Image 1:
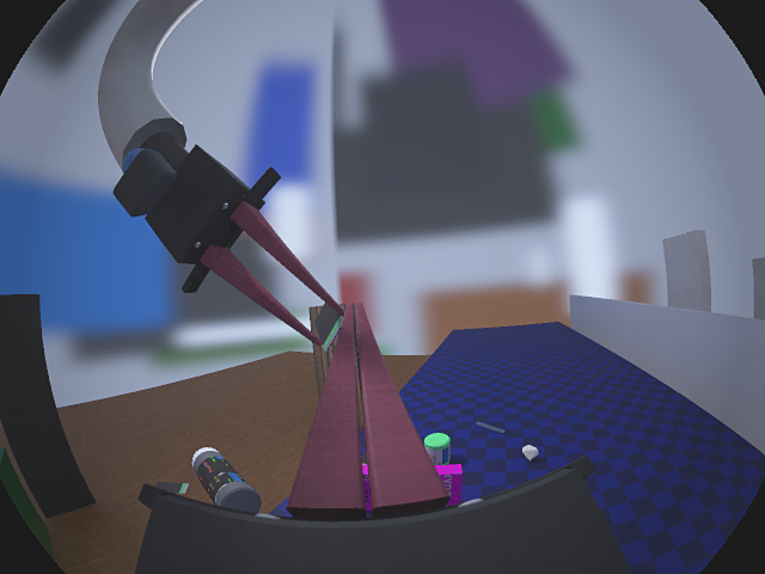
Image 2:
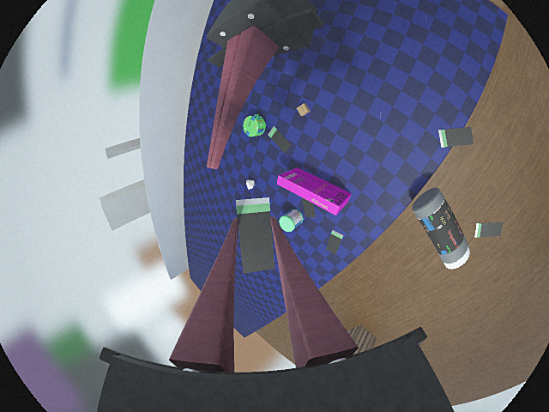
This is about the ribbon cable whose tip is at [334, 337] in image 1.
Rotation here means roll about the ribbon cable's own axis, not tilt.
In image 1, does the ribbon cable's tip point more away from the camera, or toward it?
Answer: toward
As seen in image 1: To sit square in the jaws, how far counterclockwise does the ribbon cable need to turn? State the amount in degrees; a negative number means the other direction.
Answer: -10
